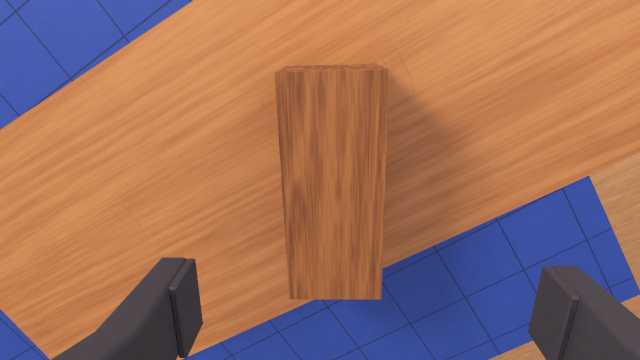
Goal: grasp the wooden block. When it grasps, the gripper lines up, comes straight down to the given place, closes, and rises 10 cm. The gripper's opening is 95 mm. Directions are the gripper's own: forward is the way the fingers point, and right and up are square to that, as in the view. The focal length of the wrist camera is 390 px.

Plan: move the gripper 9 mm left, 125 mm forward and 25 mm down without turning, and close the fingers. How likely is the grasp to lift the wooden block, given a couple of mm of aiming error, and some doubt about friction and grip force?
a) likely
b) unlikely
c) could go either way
b
